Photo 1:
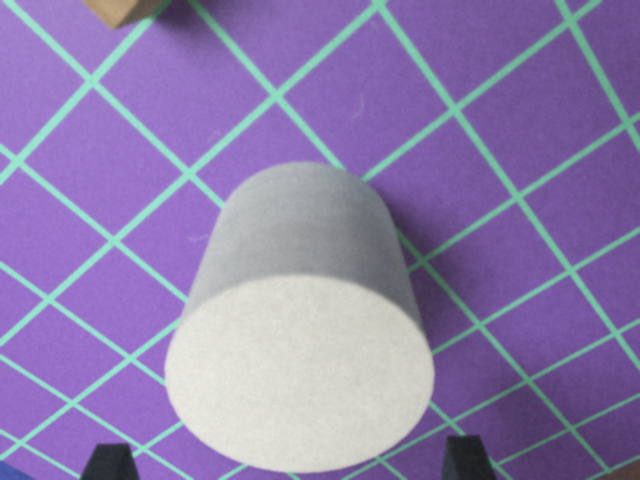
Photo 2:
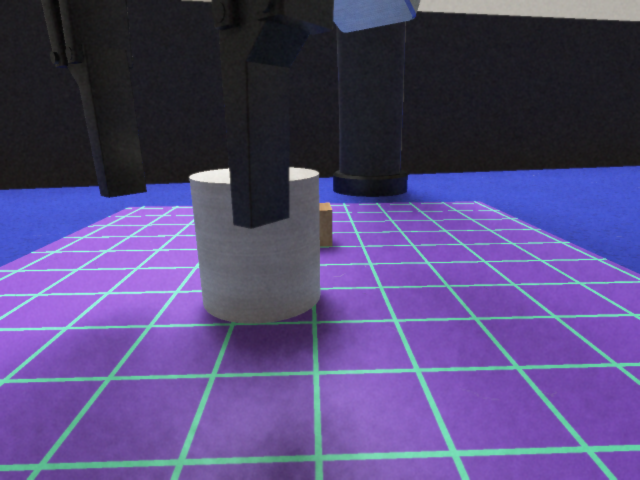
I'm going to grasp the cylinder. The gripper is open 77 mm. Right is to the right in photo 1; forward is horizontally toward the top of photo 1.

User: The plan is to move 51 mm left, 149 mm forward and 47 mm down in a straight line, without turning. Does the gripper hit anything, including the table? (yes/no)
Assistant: yes
